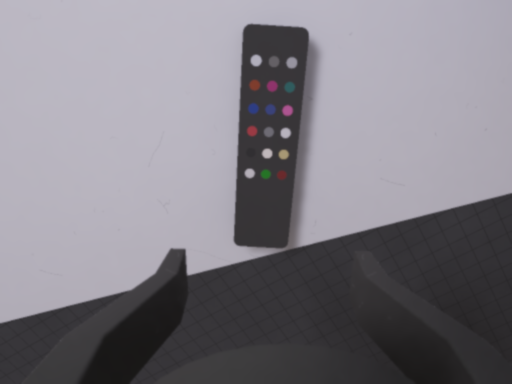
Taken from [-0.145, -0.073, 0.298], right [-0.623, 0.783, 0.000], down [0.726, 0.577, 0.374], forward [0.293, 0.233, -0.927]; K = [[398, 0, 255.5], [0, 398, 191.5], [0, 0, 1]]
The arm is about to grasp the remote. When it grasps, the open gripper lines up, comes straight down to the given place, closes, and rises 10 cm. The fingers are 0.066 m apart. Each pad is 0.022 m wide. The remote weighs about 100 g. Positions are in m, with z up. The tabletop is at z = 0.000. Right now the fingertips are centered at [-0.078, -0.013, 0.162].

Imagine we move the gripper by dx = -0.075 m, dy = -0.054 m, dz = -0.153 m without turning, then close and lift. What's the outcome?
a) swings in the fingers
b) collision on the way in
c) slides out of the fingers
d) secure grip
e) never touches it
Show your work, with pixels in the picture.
Open fingertips: [221, 26] and [319, 28]
Their height above the table: 0.009 m
Way in: clear.
The fingers overlap it by 0.009 m from their tips.
Width at the pads: 0.043 m
Once gripped, the pads press on it head-on.
Weight: about 100 g
Center of mass: [267, 145], 0.078 m horizontally from the middle of where it's gripped
The pads can hold that.
Answer: d

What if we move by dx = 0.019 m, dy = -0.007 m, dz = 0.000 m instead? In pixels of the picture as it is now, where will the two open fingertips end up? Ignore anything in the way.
[146, 294] and [307, 296]

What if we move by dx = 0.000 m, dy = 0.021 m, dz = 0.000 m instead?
[228, 299] and [388, 301]

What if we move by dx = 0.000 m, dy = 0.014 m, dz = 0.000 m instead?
[215, 291] and [376, 293]

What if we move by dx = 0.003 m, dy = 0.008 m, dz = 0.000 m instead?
[199, 289] and [360, 291]

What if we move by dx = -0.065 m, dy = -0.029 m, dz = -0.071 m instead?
[235, 76] and [366, 78]

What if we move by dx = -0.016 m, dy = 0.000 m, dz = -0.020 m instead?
[216, 221] and [367, 224]

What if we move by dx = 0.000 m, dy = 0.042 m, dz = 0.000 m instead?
[268, 324] and [423, 326]

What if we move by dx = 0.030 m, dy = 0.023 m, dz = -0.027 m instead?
[198, 306] and [330, 308]
